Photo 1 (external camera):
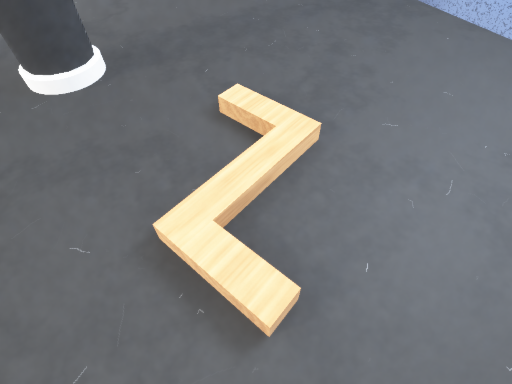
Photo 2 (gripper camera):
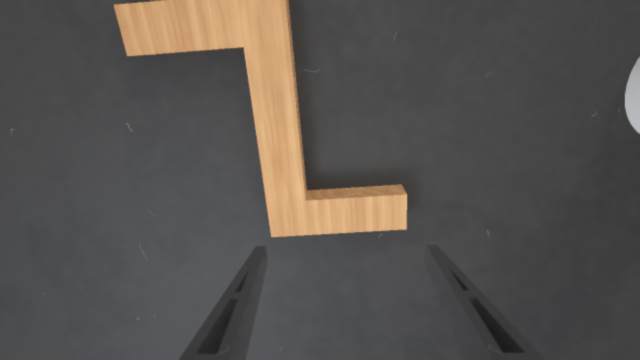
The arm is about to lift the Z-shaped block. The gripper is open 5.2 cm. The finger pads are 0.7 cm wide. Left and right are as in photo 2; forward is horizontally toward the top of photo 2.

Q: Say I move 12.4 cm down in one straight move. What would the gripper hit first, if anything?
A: Nothing

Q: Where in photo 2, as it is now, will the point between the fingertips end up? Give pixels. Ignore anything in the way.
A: [334, 148]

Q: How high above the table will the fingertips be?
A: 2.7 cm
